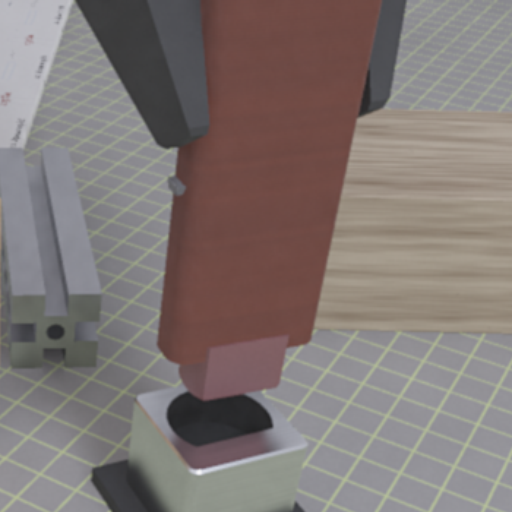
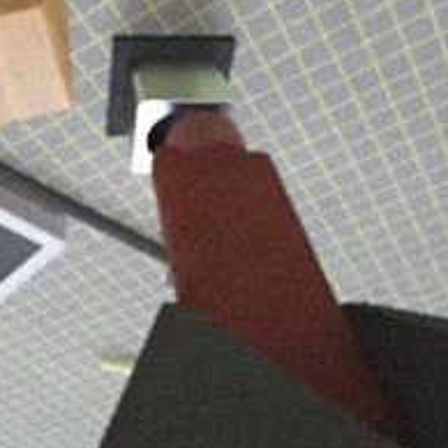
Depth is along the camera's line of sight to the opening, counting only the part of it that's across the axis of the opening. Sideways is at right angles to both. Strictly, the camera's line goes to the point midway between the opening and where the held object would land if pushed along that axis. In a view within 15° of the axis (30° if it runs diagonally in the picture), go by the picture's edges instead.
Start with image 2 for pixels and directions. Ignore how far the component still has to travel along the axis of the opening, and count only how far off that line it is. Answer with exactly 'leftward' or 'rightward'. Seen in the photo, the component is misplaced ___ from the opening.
rightward
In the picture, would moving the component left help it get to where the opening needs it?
Yes
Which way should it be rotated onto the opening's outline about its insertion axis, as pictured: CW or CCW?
CCW
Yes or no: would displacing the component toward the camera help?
No
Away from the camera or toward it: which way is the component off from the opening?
toward
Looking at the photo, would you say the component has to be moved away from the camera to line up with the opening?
Yes
